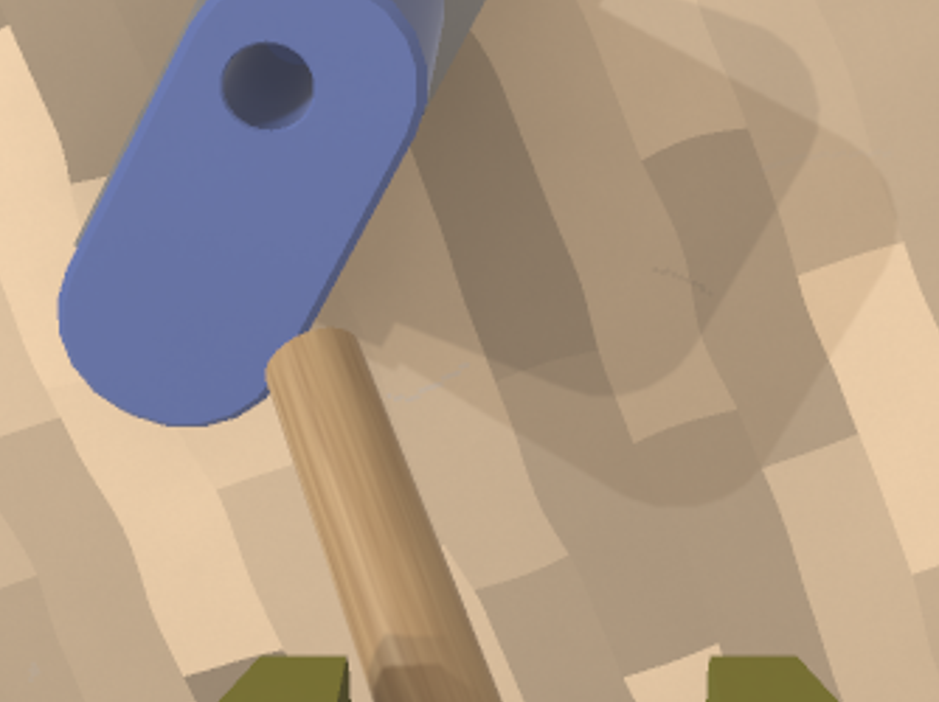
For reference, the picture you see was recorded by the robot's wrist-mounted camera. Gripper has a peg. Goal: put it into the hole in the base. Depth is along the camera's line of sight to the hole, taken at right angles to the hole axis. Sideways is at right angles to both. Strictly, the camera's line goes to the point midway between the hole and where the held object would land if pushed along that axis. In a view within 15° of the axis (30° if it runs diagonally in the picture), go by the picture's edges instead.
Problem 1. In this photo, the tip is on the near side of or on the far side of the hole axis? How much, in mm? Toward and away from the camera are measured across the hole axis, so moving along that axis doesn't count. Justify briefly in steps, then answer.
Tip at [313, 362], hole at [268, 87]
Gap along the axis ≈ 46.3 mm
Pushed straight in, it lands at [376, 138]
Its miss has a component of 8.3 px to the far side
Scale that way ≈ 9.46 px/mm
Offset = 8.3 / 9.46 = 0.9 mm
Final answer: Far side, 0.9 mm

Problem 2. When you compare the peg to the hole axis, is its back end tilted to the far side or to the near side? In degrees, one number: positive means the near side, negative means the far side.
-15

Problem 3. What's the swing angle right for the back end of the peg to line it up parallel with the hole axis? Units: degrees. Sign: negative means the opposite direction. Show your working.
Tip at [313, 362]
20 mm back along its center line: [404, 613]
If it were straight, that would be at [265, 529]
The difference has a component of 168.5 px right
At about 16.62 px/mm, that's 168.5 / 16.62 = 10.1 mm
Its back end leans asin(10.1 / 20) = 30° that way, so its tip points left
Final answer: -30

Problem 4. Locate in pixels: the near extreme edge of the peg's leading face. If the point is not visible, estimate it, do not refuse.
[334, 327]

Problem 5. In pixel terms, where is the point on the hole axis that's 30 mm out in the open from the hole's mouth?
[206, 202]
